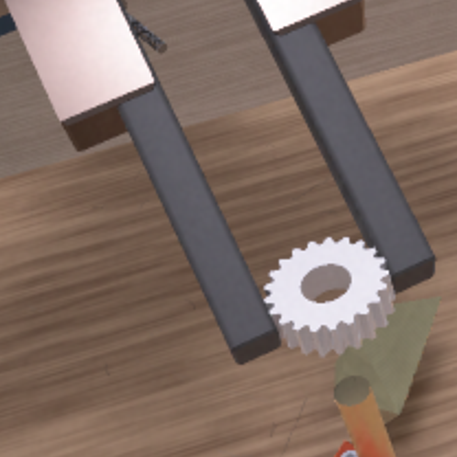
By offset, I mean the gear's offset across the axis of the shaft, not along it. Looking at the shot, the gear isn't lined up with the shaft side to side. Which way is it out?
Right
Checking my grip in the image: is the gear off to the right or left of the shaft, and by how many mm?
Right, 2.3 mm
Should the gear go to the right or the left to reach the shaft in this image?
The left
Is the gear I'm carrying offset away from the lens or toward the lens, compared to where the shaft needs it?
It's offset toward the lens.
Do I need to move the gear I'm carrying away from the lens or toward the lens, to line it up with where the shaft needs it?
I need to move it away from the lens.
